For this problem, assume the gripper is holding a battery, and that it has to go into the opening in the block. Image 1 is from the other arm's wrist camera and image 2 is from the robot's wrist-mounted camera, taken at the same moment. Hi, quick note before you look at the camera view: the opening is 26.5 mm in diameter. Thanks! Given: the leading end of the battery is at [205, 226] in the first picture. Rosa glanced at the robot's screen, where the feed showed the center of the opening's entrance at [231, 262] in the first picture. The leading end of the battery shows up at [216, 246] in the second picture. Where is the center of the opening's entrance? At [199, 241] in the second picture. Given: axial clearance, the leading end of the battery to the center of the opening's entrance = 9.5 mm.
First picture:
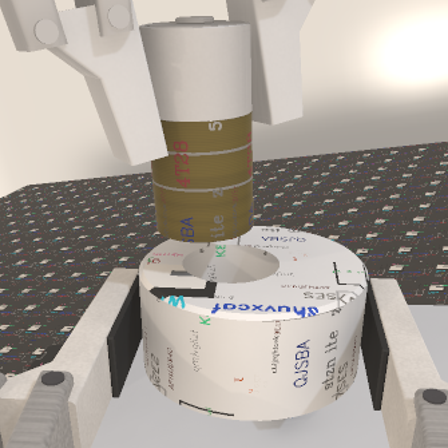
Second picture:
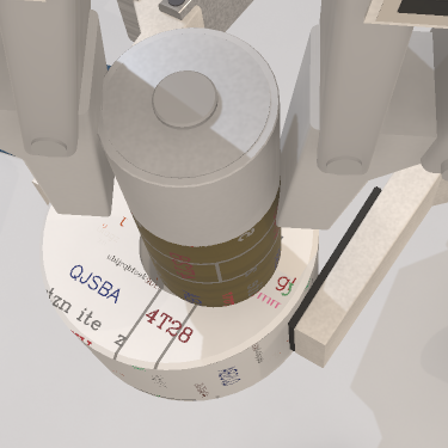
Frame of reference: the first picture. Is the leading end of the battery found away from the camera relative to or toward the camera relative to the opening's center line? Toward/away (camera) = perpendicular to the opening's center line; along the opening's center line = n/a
away

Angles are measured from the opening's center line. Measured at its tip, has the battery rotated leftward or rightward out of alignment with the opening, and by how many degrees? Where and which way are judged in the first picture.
Rightward, 2°

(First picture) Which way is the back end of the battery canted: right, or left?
It's canted left.

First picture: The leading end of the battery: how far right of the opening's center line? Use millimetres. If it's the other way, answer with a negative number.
-7.0

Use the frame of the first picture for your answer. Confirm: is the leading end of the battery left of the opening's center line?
yes

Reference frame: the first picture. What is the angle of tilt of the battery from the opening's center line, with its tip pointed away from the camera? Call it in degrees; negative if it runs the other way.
0

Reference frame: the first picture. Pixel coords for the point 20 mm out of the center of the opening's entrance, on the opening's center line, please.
[231, 191]

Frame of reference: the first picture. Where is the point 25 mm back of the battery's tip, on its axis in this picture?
[200, 131]

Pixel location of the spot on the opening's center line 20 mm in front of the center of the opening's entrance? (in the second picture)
[184, 197]

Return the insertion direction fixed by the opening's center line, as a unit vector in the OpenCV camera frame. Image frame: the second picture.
[0.13, 0.36, 0.92]

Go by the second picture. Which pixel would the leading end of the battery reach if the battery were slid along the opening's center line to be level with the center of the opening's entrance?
[221, 265]

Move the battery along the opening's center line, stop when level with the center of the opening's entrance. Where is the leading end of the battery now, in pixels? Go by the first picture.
[205, 258]

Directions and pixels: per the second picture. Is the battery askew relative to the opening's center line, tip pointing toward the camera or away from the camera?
away

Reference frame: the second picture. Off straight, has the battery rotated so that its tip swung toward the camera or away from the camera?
Away from the camera
